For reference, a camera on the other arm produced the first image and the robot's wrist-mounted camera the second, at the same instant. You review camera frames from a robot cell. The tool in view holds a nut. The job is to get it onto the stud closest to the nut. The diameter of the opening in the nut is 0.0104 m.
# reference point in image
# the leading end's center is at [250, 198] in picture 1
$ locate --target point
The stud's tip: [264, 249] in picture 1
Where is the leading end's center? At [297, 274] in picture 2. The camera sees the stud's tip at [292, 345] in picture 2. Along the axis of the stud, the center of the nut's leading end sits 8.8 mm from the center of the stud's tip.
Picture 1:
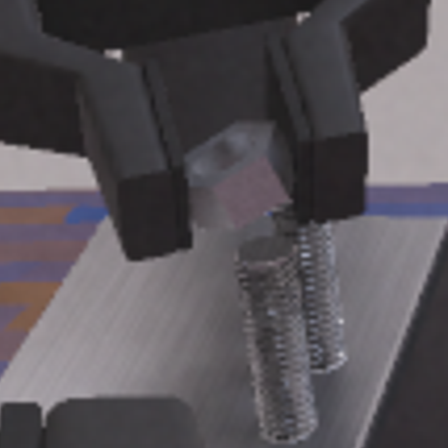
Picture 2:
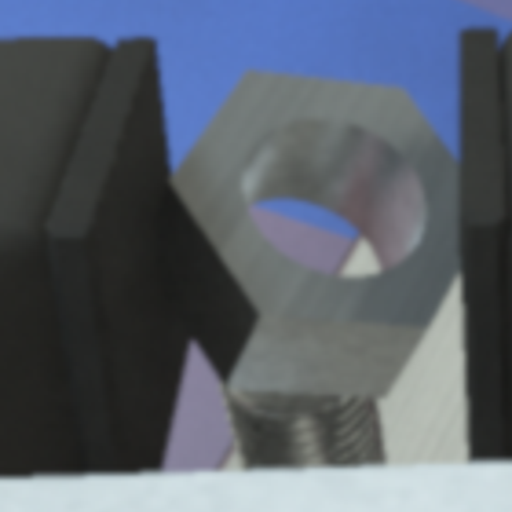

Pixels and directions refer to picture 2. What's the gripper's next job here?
Tilt the nut's rear end 19° left and 6° farther from the camera, pivoting on its leading end. Move the nut 1.0 mm left and 0.9 mm farther from the camera. Then guide it straight on.
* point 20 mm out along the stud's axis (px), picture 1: [249, 132]
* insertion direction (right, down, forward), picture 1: [0.13, 0.79, 0.59]
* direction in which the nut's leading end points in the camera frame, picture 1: [0.47, 0.69, 0.55]
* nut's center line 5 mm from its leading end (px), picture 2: [319, 229]
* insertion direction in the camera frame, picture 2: [-0.01, 0.59, 0.81]
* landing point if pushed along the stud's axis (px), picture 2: [310, 354]
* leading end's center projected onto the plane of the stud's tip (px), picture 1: [256, 248]
